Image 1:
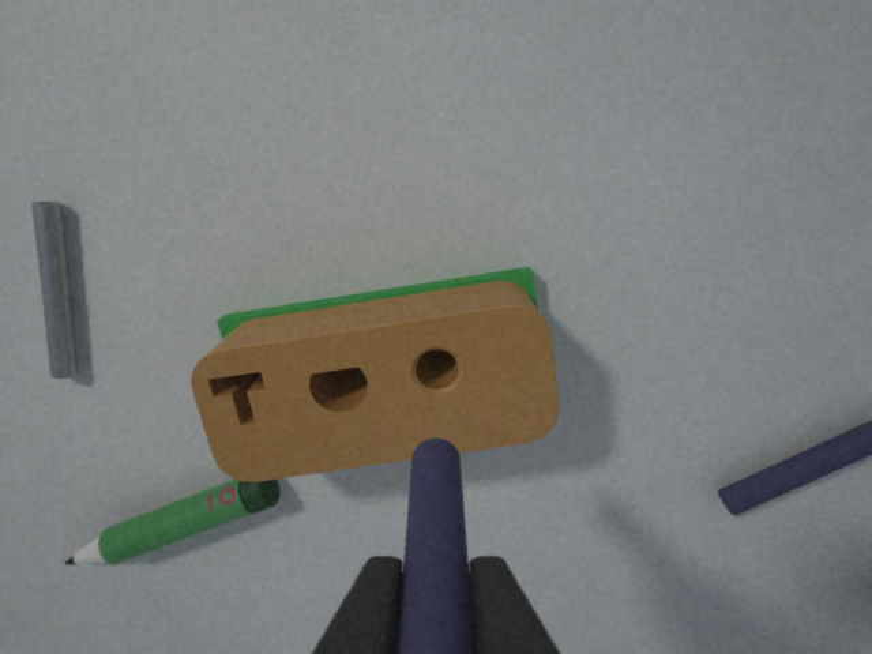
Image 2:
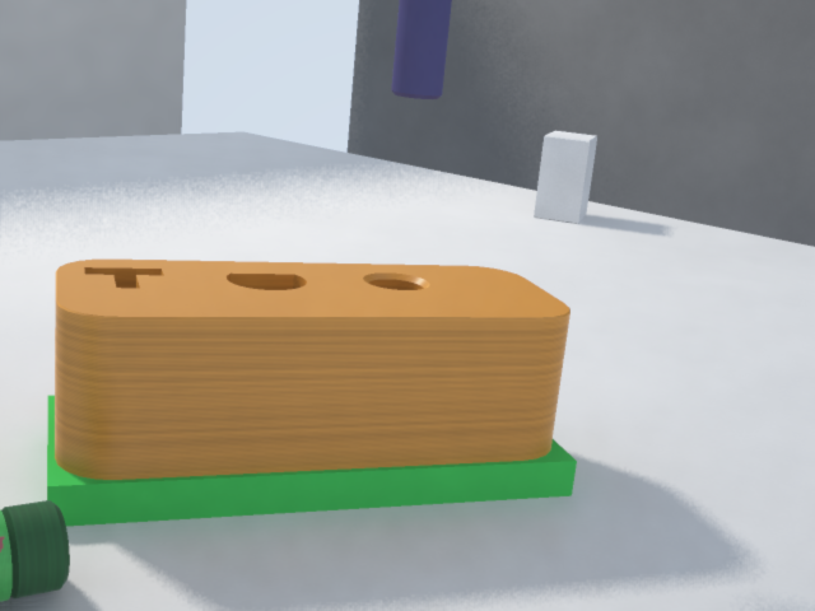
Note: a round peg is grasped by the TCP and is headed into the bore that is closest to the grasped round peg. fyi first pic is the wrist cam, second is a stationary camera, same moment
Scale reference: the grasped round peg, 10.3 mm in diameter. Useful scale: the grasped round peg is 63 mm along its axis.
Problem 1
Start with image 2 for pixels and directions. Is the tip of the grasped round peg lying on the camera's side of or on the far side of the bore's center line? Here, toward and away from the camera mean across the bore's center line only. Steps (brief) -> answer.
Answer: Image 2: tip at (416, 96), bore at (396, 281)
Image 1: tip at (436, 457), bore at (436, 371)
Let g be the gap along the axis, d the offset away from image 2's camera, and s the offset to the right in image 2
s ≈ 0.4 mm
In image 2 it looks 37.3 mm out along the axis: 0.97 g + 0.24 d = 37.3
In image 1 it looks 18.5 mm out along the axis: 0.37 g - 0.92 d + 0.16 s = 18.5
Solving: g = 39.5 mm, d = -4.2 mm
Answer: camera's side
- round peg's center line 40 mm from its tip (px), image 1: (436, 600)
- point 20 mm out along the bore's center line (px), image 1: (437, 401)
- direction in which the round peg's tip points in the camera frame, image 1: [0.00, -0.29, 0.96]
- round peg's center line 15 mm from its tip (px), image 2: (423, 19)
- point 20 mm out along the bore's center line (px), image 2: (405, 189)
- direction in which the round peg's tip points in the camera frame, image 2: [-0.10, 0.96, 0.27]
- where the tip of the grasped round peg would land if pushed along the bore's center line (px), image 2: (398, 286)
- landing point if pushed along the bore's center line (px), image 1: (436, 384)
